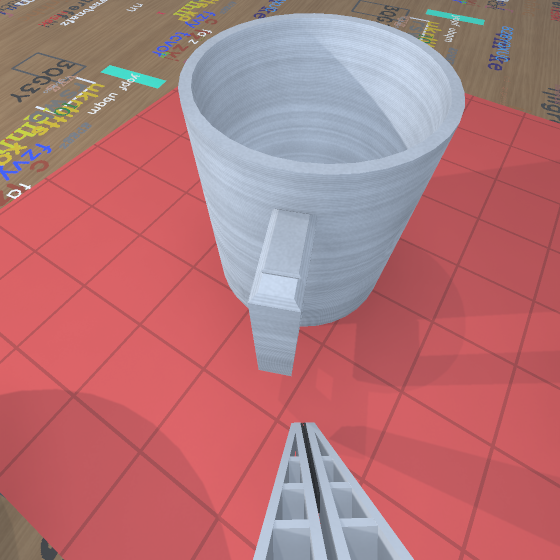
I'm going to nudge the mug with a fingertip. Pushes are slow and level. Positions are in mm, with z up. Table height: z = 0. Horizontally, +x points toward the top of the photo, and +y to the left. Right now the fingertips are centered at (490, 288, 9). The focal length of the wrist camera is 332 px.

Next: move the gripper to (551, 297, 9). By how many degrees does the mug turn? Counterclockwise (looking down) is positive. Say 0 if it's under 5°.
-11
